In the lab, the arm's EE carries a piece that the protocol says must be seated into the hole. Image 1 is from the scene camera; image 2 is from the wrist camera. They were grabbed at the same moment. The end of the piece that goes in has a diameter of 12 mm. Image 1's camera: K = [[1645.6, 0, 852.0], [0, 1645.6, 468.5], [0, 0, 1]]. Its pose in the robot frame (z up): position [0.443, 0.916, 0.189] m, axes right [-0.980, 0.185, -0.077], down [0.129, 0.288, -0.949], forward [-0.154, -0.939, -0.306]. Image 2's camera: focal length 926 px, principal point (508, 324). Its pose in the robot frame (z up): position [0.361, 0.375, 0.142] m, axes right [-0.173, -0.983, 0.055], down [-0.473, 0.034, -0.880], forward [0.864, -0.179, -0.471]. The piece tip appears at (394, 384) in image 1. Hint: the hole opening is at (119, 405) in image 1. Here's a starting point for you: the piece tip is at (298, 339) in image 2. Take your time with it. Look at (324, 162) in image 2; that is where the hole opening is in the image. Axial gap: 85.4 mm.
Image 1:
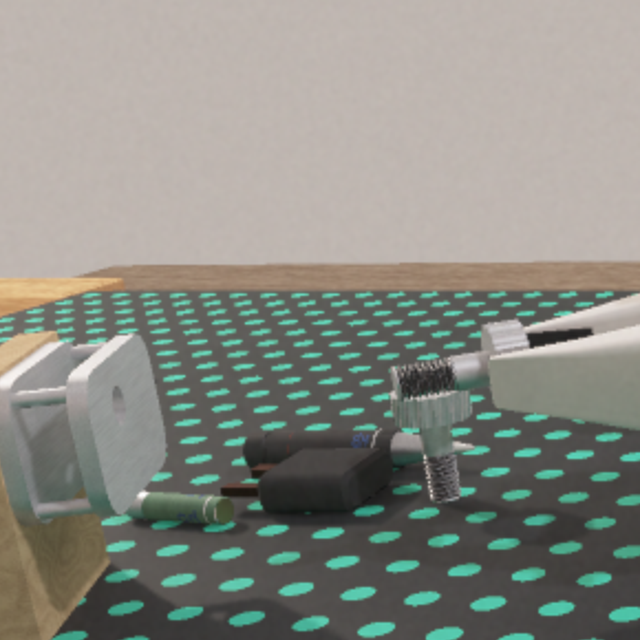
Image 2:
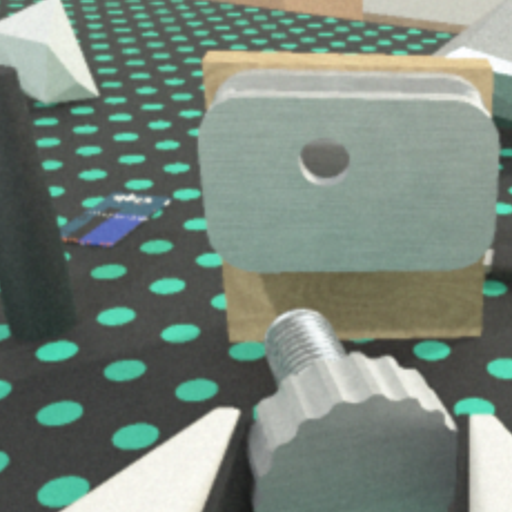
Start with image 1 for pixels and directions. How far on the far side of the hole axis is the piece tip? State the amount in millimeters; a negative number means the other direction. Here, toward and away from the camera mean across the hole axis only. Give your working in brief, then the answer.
Image 1: tip at (394, 384), hole at (119, 405)
Image 2: tip at (298, 339), hole at (324, 162)
Let g be the gap along the axis, d the offset away from image 1's camera, and s the offset downward in image 1
s ≈ 3.1 mm
In image 1 it looks 81.6 mm out along the axis: 0.96 g + 0.28 d = 81.6
In image 2 it looks -2.0 mm across the axis (right is positive): 0.99 d - 0.11 s = -2.0
Solving: g = 85.5 mm, d = -1.7 mm
=> -1.7
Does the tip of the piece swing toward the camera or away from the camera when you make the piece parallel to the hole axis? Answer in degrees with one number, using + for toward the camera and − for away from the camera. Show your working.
If it were straight, the piece would be seen about 82° from end-on
It's seen about 97° from end-on
Its rear end leans 97 - 82 = 15° away from the camera, so its tip points toward the camera
=> -15
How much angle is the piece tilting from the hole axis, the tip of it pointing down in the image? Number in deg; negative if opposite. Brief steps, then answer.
Tip at (394, 384)
30 mm back along its center line: (487, 368)
If it were straight, that would be at (489, 373)
The difference has a component of 5.5 px up in the image
At about 3.07 px/mm, that's 5.5 / 3.07 = 1.8 mm
Its rear end leans asin(1.8 / 30) = 3° that way, so its tip points down in the image
=> 3
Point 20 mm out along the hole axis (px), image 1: (184, 398)
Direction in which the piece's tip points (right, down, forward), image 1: [-0.91, 0.19, -0.36]
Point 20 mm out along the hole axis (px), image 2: (322, 190)
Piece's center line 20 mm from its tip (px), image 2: (325, 400)
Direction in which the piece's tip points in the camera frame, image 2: [-0.39, -0.45, 0.80]
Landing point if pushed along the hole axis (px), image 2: (315, 172)
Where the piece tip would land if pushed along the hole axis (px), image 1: (118, 415)
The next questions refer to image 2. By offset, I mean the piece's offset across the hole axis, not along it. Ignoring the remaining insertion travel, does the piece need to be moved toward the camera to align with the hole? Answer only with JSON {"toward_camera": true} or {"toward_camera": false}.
{"toward_camera": true}
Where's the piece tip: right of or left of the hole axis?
Left
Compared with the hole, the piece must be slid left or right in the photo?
Right
